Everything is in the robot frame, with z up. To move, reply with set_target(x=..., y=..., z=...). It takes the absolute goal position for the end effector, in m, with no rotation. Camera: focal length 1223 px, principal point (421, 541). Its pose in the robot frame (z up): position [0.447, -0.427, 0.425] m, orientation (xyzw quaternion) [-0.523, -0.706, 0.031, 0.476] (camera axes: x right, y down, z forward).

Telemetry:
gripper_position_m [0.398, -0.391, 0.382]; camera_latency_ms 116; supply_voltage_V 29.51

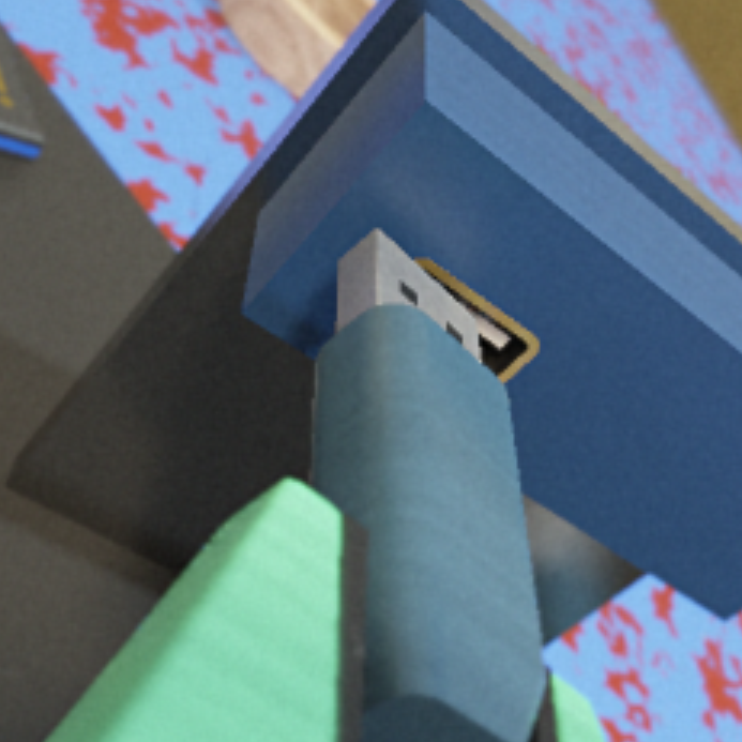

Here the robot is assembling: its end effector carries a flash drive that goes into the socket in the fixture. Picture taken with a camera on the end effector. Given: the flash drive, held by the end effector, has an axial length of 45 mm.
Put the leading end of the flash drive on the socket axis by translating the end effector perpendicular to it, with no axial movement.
set_target(x=0.398, y=-0.384, z=0.380)
